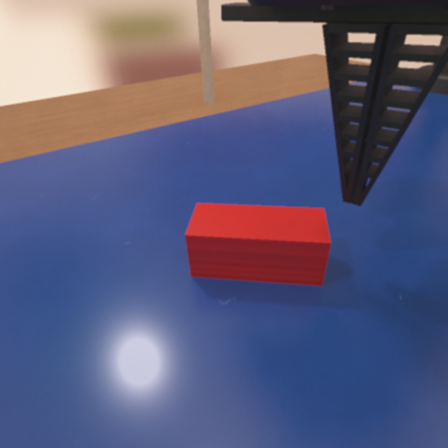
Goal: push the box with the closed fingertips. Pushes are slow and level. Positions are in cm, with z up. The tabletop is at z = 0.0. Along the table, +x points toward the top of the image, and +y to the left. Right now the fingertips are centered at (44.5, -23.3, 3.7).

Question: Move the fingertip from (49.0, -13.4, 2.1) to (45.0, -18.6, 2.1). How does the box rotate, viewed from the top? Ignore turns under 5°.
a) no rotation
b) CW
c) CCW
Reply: c
